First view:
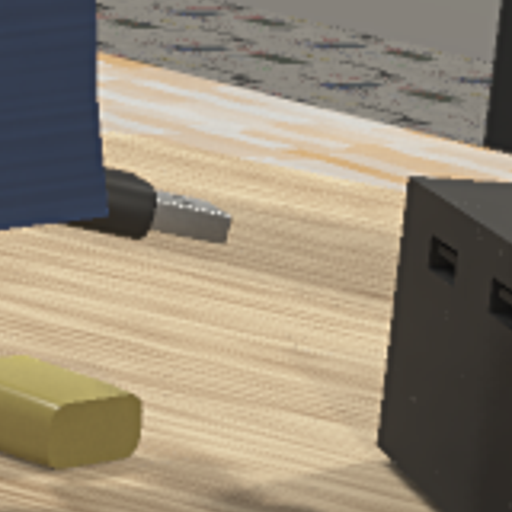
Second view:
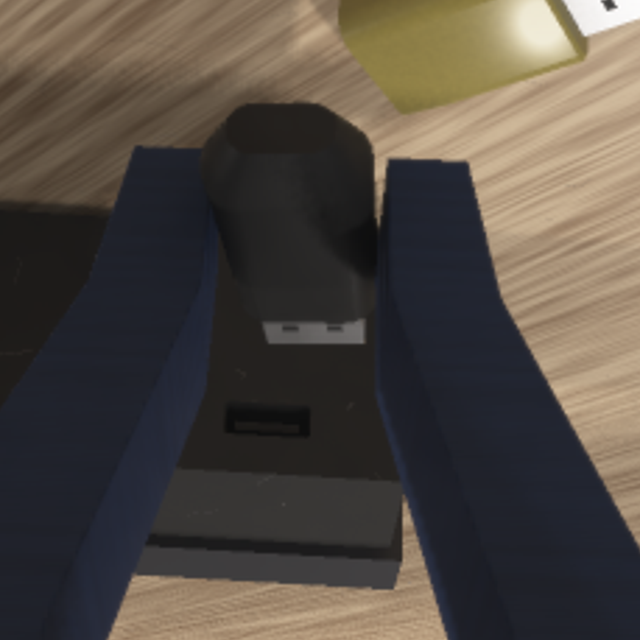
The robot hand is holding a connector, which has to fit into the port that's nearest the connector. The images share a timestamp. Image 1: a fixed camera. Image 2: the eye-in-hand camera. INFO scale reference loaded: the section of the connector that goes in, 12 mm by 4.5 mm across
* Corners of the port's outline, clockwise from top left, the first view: (431, 233), (458, 252), (453, 288), (427, 268)
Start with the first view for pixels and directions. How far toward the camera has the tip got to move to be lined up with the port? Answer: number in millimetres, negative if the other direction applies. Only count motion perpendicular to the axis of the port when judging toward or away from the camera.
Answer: 6
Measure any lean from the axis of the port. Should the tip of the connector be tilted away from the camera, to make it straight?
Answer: No
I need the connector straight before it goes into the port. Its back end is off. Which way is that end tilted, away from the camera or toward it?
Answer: Toward the camera.
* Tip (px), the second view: (316, 327)
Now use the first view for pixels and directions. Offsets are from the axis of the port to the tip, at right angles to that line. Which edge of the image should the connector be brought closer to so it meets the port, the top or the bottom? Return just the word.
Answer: bottom
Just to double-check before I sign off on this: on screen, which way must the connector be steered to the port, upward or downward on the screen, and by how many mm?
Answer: Downward, 3 mm
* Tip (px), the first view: (216, 223)
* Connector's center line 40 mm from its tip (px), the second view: (289, 179)
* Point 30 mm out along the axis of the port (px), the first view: (243, 249)
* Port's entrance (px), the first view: (442, 260)
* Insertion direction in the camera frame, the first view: [0.94, 0.03, 0.34]
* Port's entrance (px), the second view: (267, 419)
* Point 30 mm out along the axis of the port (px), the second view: (267, 319)
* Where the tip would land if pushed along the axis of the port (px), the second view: (308, 436)
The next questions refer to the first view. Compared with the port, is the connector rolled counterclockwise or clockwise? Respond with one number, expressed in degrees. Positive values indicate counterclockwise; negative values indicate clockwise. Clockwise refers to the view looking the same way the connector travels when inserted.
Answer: 1.2
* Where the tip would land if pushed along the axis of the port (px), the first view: (431, 236)
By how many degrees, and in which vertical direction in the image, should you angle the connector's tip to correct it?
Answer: 7.7° up
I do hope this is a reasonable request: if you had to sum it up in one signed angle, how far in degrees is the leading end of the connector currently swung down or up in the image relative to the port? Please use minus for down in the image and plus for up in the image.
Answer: -7.7°
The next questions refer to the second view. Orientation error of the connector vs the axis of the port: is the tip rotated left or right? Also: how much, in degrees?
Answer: Right, 5.2 degrees
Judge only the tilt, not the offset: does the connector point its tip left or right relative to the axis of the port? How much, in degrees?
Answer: Right, 5.2 degrees
